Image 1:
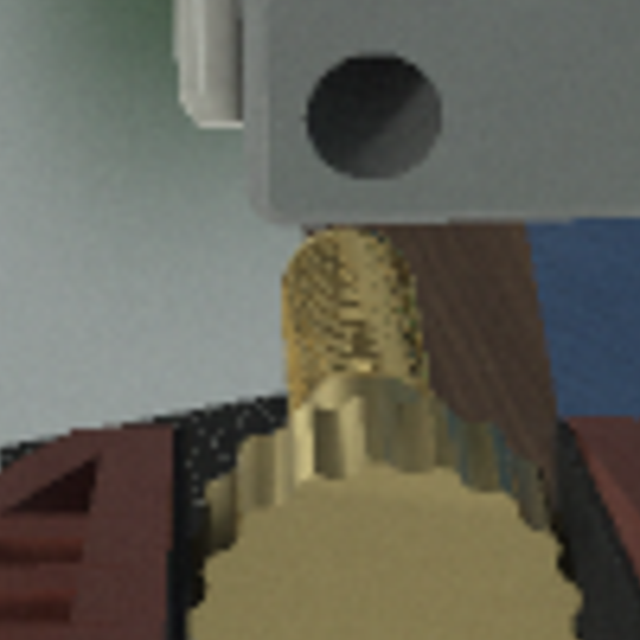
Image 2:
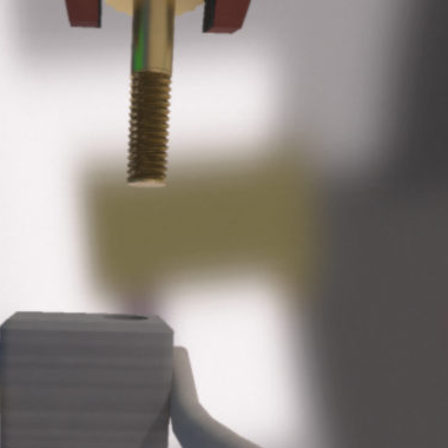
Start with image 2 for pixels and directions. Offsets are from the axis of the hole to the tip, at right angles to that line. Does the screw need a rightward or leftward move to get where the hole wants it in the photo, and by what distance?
Leftward, 3.0 mm
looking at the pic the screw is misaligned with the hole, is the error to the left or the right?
to the right
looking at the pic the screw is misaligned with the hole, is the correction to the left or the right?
to the left
